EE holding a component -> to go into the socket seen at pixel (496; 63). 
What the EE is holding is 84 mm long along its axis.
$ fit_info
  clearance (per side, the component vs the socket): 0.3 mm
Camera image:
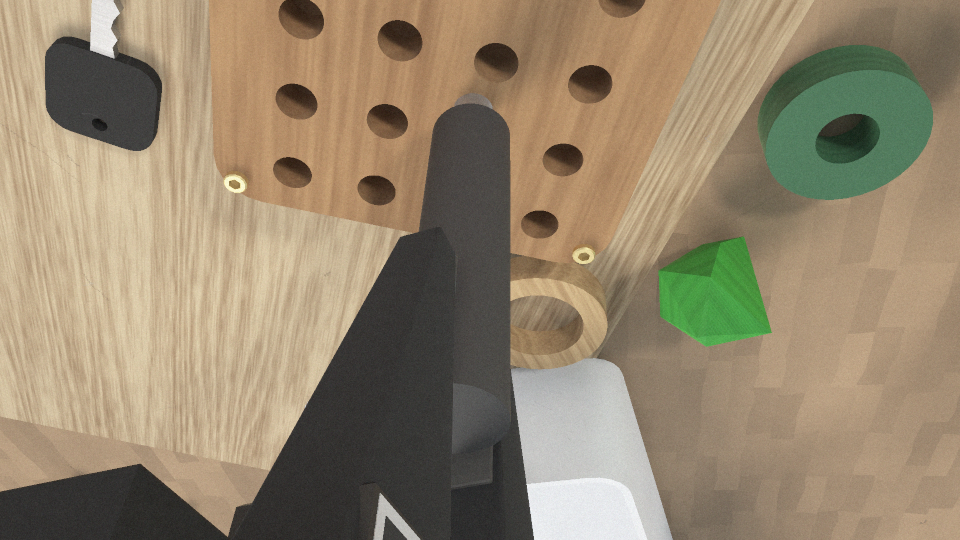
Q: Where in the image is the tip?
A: (473, 109)

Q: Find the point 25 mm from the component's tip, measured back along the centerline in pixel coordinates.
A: (468, 177)

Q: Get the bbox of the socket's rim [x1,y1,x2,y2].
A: [474, 43, 518, 82]

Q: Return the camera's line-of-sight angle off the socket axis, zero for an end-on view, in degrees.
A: 30.1

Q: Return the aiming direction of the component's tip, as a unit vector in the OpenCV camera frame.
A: [0.03, -0.69, 0.73]

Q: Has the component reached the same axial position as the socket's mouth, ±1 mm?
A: Yes

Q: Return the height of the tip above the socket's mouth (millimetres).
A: 0.6

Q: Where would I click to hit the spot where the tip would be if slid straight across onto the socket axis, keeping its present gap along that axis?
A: (496, 64)

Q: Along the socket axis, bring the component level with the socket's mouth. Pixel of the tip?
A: (473, 108)

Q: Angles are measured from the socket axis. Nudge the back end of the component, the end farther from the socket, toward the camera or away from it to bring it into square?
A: Away from it

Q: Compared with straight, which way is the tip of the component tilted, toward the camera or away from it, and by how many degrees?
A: Away from the camera, 1.5°

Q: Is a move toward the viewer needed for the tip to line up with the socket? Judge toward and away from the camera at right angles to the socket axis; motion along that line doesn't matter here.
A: Yes

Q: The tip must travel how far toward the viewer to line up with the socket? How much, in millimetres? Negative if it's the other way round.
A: 11.8

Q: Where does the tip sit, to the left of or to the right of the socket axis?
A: Left

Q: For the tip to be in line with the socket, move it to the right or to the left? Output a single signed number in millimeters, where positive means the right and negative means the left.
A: 3.7

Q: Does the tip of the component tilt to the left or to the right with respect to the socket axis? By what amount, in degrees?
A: 2.1° left

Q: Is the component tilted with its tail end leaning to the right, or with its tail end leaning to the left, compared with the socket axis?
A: Right
